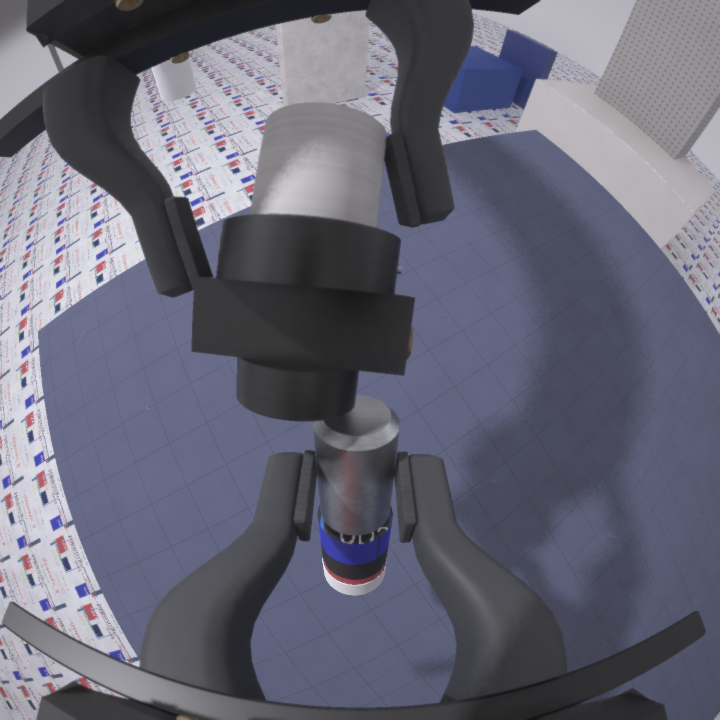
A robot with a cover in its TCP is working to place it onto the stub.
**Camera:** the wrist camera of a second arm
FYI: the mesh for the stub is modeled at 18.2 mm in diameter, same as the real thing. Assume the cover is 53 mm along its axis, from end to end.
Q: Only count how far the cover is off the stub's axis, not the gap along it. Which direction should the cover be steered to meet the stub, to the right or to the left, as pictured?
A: It should be steered to the right.
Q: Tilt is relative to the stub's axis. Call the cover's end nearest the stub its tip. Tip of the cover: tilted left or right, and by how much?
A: Left by 7°
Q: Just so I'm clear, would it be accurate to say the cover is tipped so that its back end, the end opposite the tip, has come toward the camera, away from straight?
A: No
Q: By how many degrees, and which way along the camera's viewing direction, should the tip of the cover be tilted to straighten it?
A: 15° away from the camera
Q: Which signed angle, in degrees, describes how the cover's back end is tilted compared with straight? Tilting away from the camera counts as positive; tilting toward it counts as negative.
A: +15°
